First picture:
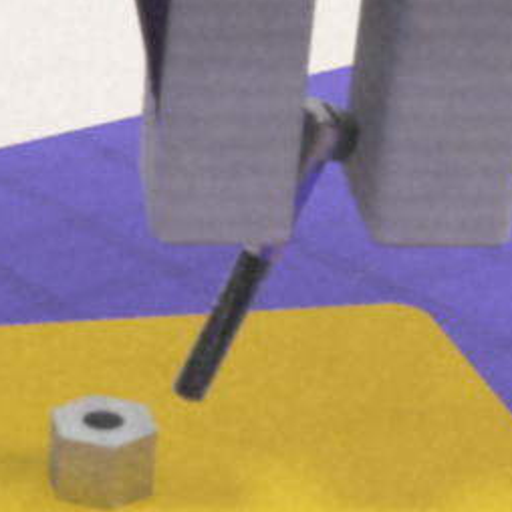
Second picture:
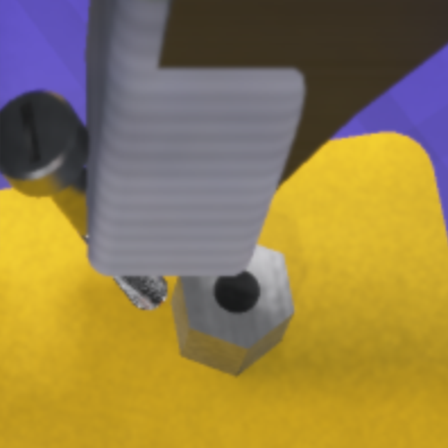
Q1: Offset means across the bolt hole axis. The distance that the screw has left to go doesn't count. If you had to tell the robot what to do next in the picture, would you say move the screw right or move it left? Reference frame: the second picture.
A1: I'd say move it right.
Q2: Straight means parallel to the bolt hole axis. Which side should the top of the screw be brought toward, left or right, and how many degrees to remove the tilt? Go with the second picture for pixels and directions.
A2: Right, 20°
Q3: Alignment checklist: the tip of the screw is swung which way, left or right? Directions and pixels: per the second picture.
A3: right
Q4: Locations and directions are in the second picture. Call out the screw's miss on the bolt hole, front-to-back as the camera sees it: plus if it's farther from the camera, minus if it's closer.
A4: -2.9 mm
